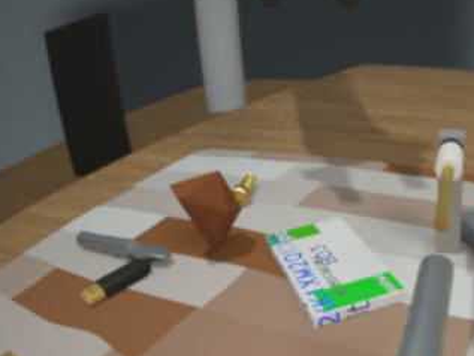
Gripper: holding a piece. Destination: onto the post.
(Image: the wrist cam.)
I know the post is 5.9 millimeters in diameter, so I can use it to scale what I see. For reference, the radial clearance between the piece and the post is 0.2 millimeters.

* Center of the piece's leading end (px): (436, 268)
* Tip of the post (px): (440, 225)
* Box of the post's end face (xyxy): [432, 217, 448, 232]
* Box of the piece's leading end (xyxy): [419, 253, 454, 282]
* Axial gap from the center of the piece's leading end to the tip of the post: 26.1 mm
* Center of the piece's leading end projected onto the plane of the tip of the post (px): (441, 230)
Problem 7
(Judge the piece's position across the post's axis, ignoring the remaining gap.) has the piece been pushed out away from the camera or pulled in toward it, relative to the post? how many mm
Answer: pushed out away from the camera, 2.3 mm
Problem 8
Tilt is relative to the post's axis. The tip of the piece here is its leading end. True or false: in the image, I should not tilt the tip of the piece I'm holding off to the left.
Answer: False
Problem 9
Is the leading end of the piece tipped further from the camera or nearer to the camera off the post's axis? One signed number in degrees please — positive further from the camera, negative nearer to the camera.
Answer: -5
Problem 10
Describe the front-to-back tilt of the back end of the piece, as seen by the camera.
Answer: Leaning away from the camera
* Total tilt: 5°
